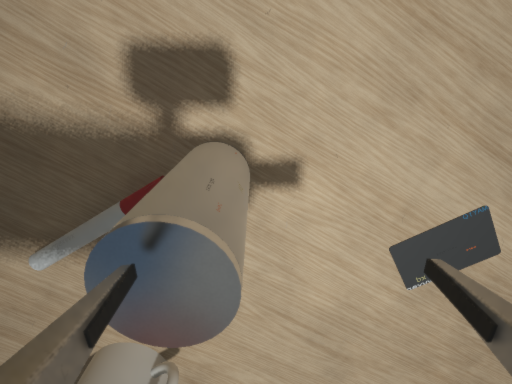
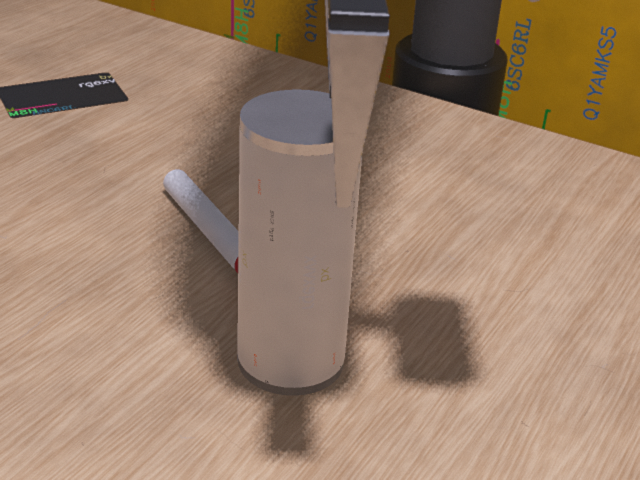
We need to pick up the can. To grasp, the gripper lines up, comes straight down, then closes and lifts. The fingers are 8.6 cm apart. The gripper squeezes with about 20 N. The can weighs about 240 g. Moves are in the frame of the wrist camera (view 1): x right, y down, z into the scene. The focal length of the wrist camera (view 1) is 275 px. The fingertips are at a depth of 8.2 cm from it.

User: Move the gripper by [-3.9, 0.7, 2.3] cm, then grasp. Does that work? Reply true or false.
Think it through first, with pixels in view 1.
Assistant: Open fingertips: [59, 270] and [284, 266]
Their height above the table: 12.2 cm
Way in: clear.
The fingers overlap it by 1.2 cm from their tips.
Width at the pads: 5.2 cm
Once gripped, the pads press on it head-on.
Weight: about 240 g
Center of mass: [200, 209], 0.0 cm horizontally from the middle of where it's gripped
The pads can hold that.
Answer: true

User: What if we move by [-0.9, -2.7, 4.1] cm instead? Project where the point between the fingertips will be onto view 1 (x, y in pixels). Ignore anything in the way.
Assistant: [251, 182]

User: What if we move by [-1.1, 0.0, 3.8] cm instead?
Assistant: [246, 244]

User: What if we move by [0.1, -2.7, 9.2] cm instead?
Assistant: [268, 185]

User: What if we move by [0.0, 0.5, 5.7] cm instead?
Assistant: [270, 246]

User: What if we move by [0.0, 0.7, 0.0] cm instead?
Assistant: [280, 291]

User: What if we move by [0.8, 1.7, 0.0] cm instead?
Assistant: [305, 325]

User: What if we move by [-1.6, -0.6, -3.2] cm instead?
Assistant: [207, 281]
